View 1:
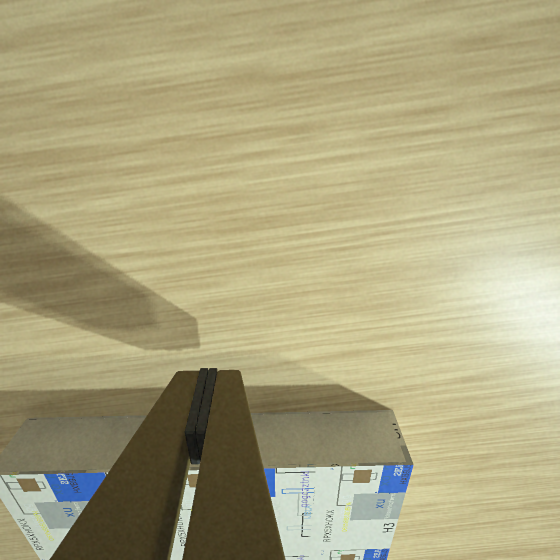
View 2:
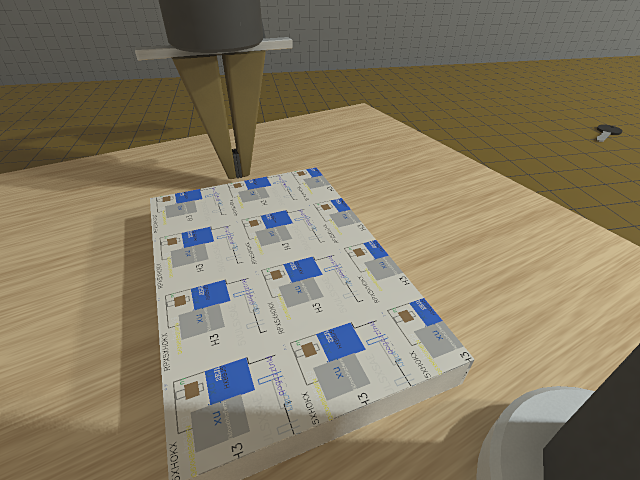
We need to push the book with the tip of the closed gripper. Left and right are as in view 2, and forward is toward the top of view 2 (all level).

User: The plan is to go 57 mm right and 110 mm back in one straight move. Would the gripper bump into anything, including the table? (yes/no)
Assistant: yes
